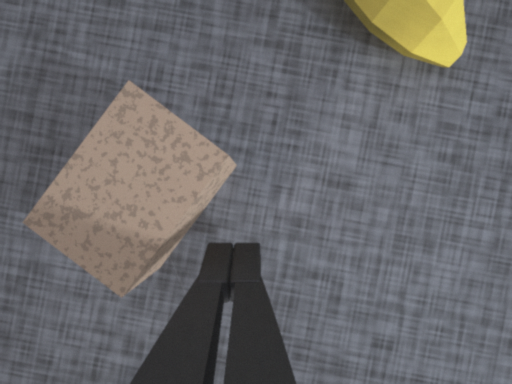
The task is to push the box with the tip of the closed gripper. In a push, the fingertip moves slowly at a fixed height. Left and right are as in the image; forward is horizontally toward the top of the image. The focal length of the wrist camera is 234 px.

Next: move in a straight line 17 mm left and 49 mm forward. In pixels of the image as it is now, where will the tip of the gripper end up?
(194, 136)

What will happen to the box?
It slides, and turns counterclockwise by about 40° (seen from above).

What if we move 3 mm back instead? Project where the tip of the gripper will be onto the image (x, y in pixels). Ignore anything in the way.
(234, 260)
